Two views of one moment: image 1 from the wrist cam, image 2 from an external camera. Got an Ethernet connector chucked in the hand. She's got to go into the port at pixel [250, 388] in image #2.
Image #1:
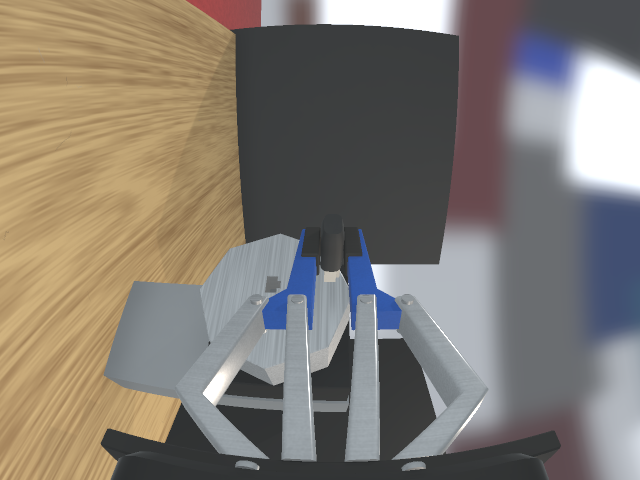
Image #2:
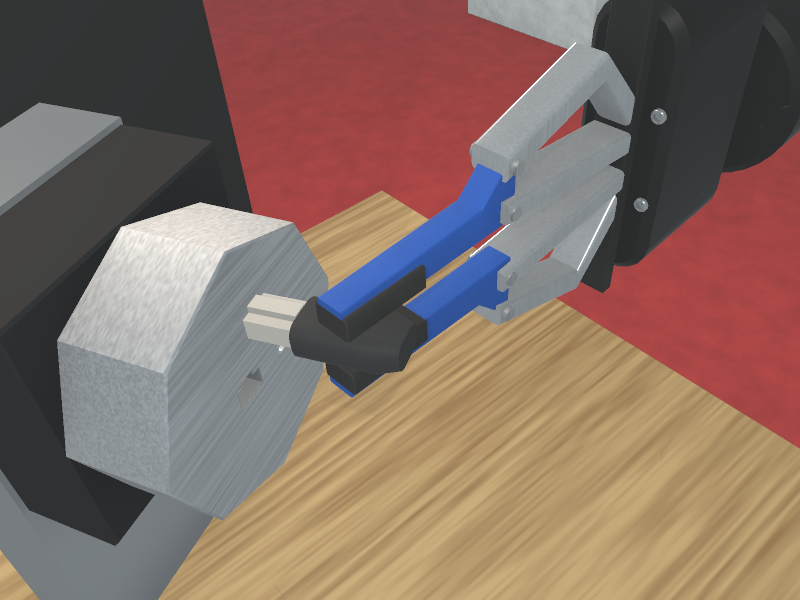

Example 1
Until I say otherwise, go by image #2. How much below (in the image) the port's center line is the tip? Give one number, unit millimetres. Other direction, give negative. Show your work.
Tip at (255,315), port at (250,388)
Gap along the axis ≈ 10.5 mm
Pushed straight in, it lands at (222,306)
Its miss has a component of 70.4 px up in the image
Scale that way ≈ 3.42 px/mm
Offset = 70.4 / 3.42 = 20.6 mm
So: -20.6
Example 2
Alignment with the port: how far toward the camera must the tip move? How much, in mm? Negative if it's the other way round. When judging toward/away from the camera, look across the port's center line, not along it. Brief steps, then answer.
Image #2: tip at (255,315), port at (250,388)
Image #1: tip at (329,273), port at (271,284)
Let g be the gap along the axis, d the offset away from image #2's camera, and s the offset downward in image #2
s ≈ -20.6 mm
In image #2 it looks -5.1 mm out along the axis: 0.88 g + 0.48 d + 0.02 s = -5.1
In image #1 it looks 34.4 mm across the axis (right is positive): -0.94 d - 0.34 s = 34.4
Solving: g = 10.6 mm, d = -29.1 mm
So: -29.1
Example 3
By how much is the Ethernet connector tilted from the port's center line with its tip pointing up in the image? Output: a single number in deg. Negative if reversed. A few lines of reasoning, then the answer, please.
Tip at (255,315)
30 mm back along its center line: (354,336)
If it were straight, that would be at (353,341)
The difference has a component of 5.6 px up in the image
At about 3.83 px/mm, that's 5.6 / 3.83 = 1.5 mm
Its back end leans asin(1.5 / 30) = 3° that way, so its tip points down in the image
So: -3
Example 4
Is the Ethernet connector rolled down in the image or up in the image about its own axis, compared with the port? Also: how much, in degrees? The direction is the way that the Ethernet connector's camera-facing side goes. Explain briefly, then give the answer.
Across its tip, its midline runs from (244,329) to (265,301)
Matched to the port, that would run from (244,329) to (265,301)
So it's rolled about 0°
So: 0 degrees
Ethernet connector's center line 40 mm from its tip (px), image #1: (332,230)
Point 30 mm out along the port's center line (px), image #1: (264,254)
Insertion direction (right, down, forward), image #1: [0.01, 0.65, 0.76]
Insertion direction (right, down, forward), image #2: [-0.92, -0.22, 0.34]
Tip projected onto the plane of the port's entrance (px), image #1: (329,283)
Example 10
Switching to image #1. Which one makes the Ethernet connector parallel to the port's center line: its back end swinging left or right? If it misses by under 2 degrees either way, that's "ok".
ok
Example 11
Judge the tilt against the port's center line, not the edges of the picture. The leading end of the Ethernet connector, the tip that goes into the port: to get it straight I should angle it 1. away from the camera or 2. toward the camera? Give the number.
2
